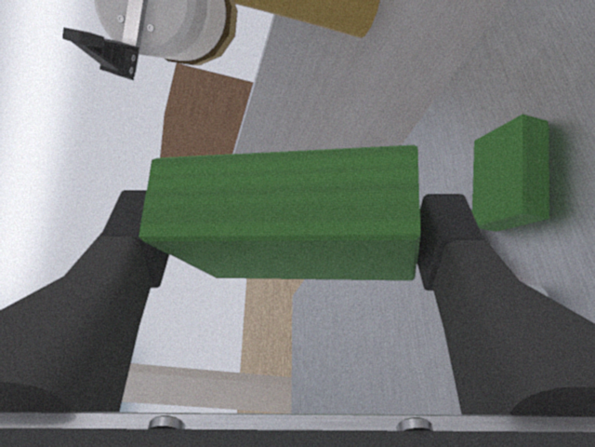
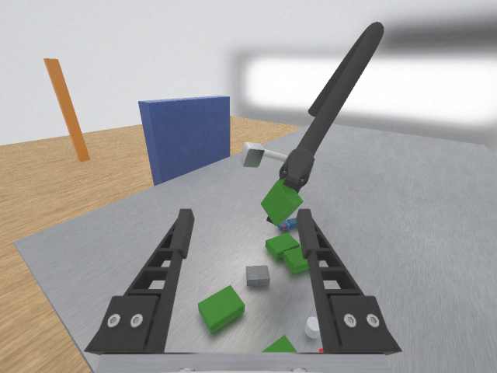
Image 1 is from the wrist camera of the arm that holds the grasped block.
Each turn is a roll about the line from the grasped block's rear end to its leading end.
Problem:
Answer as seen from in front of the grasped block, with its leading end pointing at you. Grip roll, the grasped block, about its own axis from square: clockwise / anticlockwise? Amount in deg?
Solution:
13° clockwise
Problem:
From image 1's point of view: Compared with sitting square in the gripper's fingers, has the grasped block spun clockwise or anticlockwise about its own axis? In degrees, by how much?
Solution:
13° anticlockwise
